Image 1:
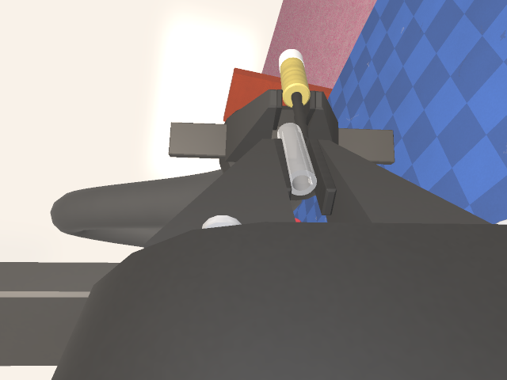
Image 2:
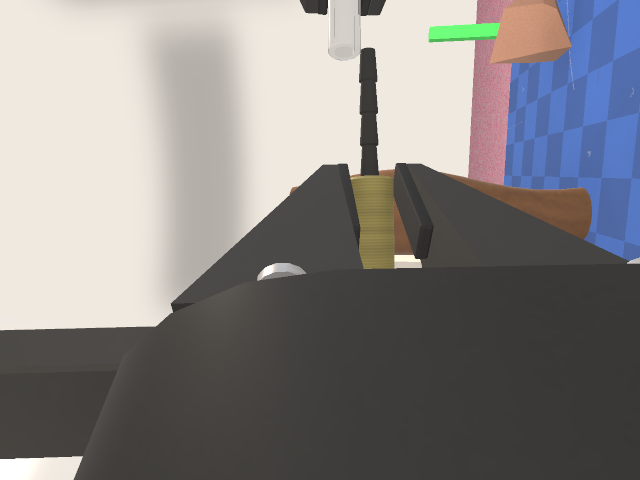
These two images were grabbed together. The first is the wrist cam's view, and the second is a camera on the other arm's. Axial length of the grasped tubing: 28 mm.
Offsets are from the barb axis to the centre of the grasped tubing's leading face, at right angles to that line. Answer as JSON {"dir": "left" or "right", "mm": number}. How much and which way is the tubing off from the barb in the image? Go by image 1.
{"dir": "left", "mm": 4.2}

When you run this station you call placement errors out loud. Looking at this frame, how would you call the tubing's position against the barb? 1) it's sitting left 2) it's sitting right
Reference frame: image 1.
1

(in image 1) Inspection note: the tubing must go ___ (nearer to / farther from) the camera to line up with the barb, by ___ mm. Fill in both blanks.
Farther from, 4.1 mm

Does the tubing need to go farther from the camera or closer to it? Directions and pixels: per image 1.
Farther from the camera, by 4.1 mm.

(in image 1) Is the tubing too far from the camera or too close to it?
Too close to the camera, by 4.1 mm.

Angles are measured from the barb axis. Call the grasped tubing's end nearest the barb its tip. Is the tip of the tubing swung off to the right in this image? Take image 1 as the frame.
No.

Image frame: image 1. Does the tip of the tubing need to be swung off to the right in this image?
Yes.

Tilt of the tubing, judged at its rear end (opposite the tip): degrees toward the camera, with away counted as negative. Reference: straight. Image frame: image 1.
8°

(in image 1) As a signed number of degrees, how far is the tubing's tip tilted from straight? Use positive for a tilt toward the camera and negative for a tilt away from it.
-8°
